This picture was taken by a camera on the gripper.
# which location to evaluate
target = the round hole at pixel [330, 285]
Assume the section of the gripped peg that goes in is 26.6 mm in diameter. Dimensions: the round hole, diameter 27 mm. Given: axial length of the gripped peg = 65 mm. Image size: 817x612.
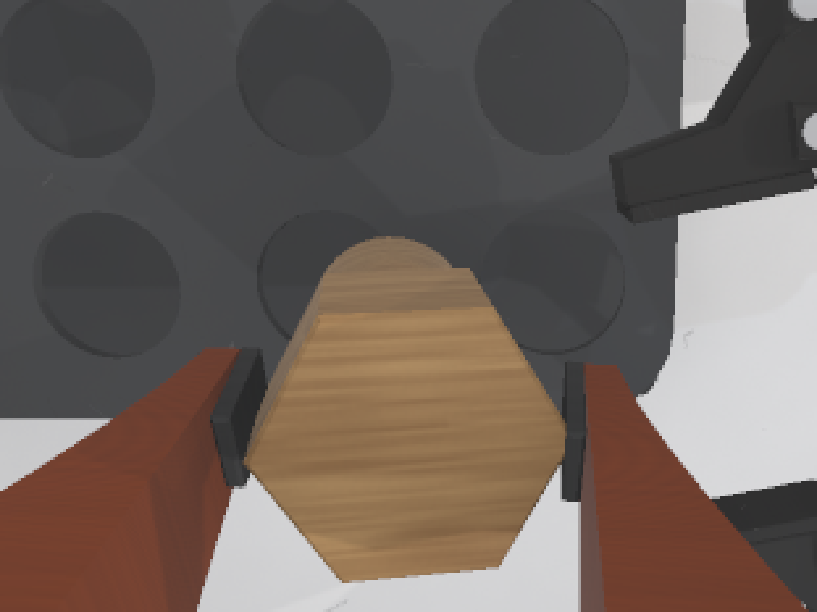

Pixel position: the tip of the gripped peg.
(392, 313)
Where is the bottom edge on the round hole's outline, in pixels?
(335, 356)
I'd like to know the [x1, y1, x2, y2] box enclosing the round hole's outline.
[256, 211, 403, 355]
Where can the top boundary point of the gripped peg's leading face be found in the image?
(388, 237)
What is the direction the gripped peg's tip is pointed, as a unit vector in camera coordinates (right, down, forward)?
[-0.19, -0.34, 0.92]
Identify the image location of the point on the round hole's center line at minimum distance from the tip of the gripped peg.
(317, 293)
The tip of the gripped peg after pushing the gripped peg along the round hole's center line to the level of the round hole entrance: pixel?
(400, 303)
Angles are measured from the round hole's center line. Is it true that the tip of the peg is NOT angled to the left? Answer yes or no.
no
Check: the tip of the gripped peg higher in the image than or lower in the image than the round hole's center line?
lower
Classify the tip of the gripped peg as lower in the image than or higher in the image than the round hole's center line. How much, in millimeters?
3.5 mm lower
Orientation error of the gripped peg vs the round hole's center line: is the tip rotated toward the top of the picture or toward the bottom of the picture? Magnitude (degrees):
4° up
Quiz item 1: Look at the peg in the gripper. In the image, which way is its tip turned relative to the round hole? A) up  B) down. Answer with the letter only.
A
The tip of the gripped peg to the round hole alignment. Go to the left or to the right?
left
